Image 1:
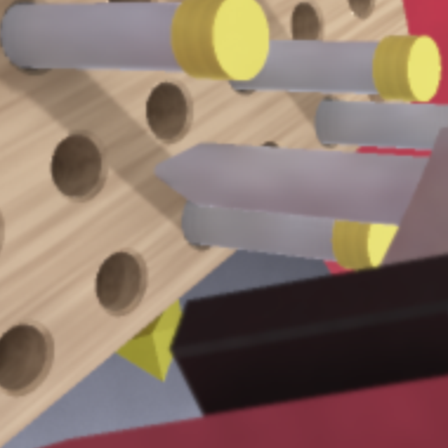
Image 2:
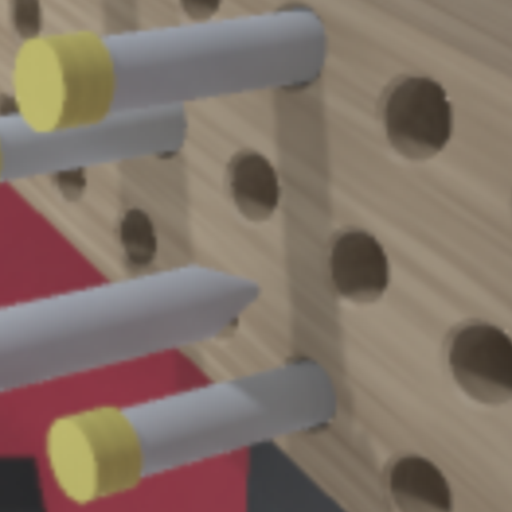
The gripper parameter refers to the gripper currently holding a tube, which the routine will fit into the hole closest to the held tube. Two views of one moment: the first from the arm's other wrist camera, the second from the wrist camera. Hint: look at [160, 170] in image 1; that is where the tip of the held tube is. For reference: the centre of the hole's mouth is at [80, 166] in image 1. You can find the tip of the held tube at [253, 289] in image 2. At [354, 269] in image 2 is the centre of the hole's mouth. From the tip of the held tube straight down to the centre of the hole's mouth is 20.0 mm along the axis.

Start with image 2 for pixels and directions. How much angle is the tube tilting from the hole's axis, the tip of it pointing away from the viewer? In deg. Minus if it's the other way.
0.0
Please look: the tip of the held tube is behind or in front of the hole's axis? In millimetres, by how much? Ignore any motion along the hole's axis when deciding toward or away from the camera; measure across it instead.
0.7 mm behind
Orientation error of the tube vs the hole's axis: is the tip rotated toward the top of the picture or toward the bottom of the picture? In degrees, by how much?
0.0°
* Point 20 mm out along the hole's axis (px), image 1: [157, 172]
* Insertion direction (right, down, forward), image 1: [-0.89, -0.08, 0.45]
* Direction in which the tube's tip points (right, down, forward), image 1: [-0.89, -0.08, 0.45]
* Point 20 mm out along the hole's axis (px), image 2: [256, 292]
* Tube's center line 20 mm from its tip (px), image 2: [148, 314]
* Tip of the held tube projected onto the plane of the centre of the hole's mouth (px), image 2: [350, 266]
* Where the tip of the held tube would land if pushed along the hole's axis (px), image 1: [83, 164]
